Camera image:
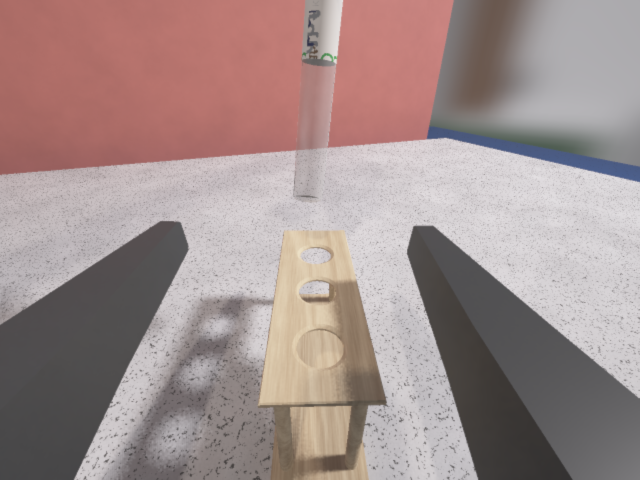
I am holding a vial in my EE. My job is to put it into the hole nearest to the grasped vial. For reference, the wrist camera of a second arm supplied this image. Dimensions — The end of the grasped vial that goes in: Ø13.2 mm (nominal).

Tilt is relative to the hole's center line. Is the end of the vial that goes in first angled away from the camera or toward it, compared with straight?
toward
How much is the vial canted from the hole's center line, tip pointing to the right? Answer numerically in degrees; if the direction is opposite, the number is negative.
-5
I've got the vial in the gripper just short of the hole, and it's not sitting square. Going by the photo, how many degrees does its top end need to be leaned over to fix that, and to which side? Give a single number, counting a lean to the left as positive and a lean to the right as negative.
5°
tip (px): (307, 198)
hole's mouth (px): (315, 253)
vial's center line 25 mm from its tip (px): (312, 140)
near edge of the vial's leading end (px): (307, 202)
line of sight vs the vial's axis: 75°
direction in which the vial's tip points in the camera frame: [-0.09, 0.92, 0.37]
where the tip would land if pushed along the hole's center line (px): (307, 252)
